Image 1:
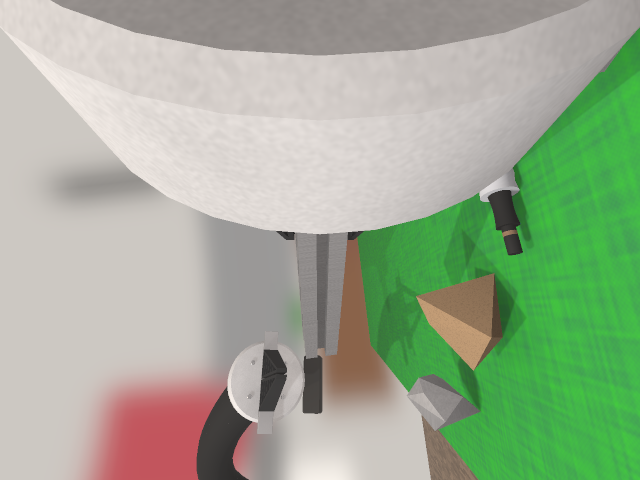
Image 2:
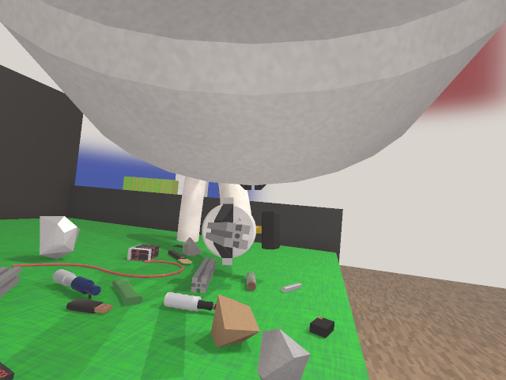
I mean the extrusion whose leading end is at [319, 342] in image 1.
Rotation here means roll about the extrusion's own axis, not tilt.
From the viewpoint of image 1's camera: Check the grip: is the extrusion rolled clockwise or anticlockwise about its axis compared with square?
Anticlockwise
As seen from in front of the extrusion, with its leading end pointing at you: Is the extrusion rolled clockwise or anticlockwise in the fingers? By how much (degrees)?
Clockwise, 9°
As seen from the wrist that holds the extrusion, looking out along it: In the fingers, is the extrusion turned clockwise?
No
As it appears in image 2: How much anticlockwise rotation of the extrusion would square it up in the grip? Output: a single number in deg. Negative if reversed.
9
